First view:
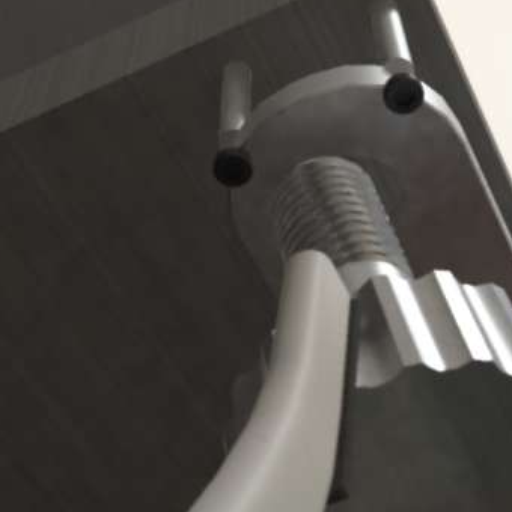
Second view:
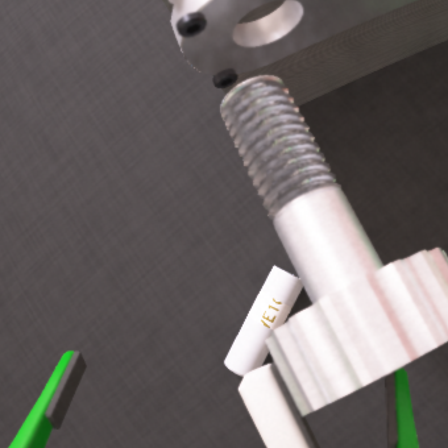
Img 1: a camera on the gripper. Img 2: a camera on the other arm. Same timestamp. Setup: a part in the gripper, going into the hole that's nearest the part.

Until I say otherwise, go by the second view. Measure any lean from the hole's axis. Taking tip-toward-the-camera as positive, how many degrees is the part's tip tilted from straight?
-7 degrees
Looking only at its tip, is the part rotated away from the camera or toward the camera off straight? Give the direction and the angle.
Away from the camera, 7°
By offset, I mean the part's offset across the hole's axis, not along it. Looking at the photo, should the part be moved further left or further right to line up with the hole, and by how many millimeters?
Further right, 10 mm
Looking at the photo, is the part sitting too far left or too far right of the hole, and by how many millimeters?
Too far left, 10 mm
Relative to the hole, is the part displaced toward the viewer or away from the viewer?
Away from the viewer
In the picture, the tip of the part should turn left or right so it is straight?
right
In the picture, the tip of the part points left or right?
left
